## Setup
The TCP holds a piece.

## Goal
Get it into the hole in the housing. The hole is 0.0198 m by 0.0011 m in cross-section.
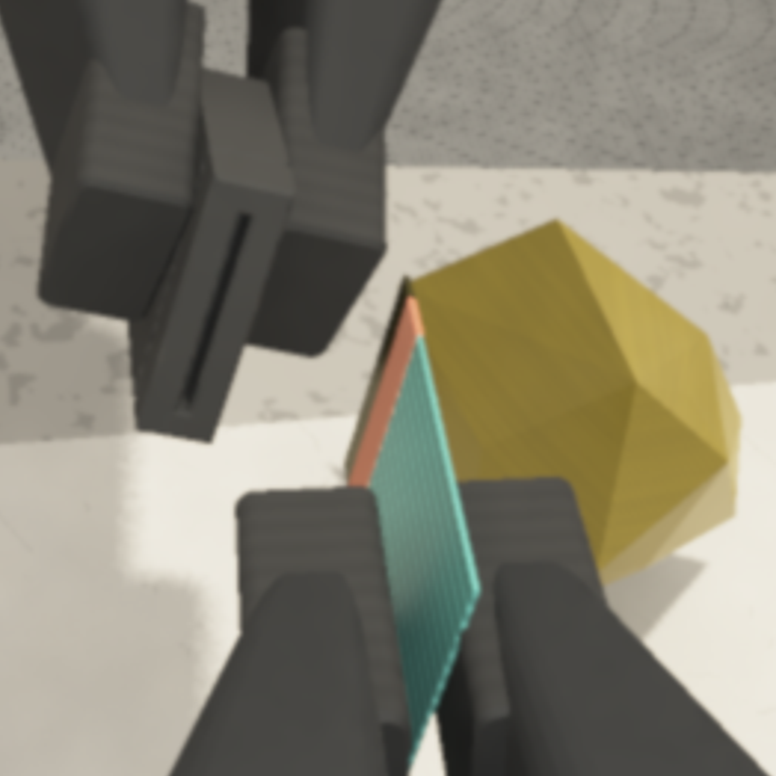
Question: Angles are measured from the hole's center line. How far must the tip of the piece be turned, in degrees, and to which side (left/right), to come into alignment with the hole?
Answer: 3 degrees, left

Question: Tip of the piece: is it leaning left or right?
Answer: Right.

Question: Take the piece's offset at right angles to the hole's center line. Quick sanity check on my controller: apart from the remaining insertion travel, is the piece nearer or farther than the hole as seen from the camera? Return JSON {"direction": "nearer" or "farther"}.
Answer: {"direction": "farther"}

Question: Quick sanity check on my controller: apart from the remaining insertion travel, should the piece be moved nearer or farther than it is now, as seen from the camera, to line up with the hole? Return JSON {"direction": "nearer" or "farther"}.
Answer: {"direction": "nearer"}

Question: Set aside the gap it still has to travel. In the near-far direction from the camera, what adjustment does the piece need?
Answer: Move it nearer the camera.

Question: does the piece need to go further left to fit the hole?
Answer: yes

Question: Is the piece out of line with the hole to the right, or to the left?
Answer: right

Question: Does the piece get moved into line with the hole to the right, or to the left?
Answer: left

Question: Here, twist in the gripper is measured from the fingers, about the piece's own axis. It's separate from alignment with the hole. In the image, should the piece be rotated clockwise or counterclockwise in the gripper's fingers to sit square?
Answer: counterclockwise

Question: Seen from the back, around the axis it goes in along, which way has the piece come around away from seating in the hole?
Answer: Counterclockwise

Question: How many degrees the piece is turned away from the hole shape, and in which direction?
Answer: 3° counterclockwise

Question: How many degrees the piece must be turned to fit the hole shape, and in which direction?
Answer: 3° clockwise

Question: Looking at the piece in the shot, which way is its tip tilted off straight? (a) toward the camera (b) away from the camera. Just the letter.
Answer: b
